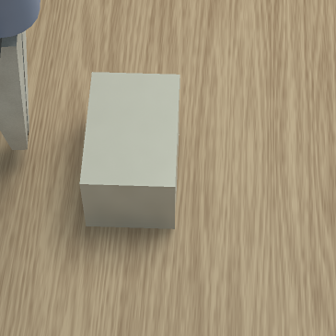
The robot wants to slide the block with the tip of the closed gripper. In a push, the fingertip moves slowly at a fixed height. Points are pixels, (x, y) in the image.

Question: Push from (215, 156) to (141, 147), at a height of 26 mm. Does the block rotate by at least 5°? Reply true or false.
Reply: false
